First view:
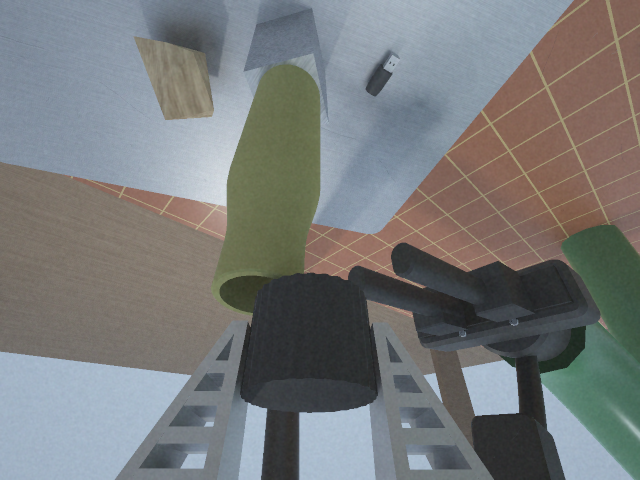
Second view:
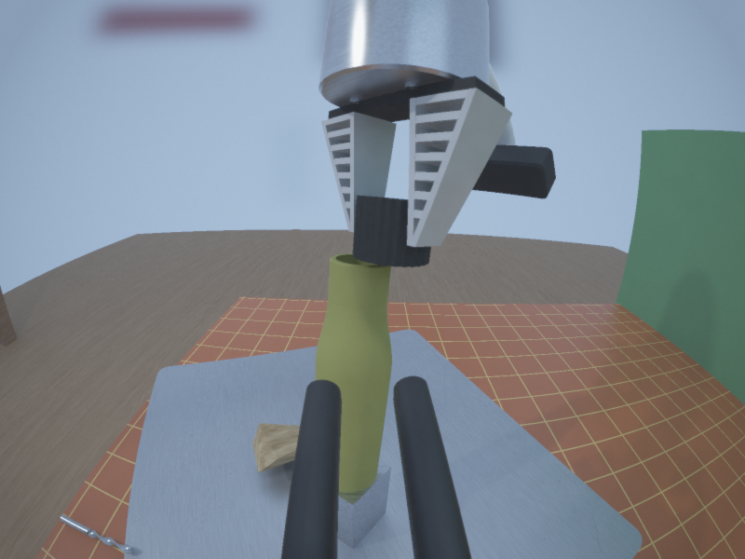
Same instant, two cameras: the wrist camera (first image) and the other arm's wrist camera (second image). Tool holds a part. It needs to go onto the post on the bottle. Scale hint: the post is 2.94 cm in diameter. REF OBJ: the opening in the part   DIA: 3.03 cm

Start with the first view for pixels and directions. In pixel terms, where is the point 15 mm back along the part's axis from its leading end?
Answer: [310, 353]

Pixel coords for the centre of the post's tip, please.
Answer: [257, 296]

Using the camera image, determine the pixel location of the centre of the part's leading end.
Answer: [311, 303]

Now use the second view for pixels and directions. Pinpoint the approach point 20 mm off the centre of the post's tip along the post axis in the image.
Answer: [363, 217]

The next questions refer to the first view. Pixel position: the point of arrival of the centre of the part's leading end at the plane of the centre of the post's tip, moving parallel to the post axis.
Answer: [311, 292]

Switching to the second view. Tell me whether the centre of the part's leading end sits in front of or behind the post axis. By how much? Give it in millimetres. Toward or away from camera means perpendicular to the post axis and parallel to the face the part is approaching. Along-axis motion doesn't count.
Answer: 11.0 mm in front

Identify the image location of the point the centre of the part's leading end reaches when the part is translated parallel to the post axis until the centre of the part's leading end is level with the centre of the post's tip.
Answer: [390, 266]

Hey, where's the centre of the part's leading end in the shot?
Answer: [390, 258]

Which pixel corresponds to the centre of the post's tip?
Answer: [360, 259]

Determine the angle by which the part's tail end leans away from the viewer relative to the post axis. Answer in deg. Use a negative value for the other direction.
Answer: 0

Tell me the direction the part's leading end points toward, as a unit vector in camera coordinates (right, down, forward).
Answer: [-0.08, 0.96, 0.26]

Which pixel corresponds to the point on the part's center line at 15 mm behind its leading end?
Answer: [394, 224]

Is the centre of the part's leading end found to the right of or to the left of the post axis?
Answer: Right

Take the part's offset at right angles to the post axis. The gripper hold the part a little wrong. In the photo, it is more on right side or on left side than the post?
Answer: Right side

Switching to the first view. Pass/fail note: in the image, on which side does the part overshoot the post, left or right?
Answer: Right

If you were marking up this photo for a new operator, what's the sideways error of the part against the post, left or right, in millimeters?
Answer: Right, 16.9 mm
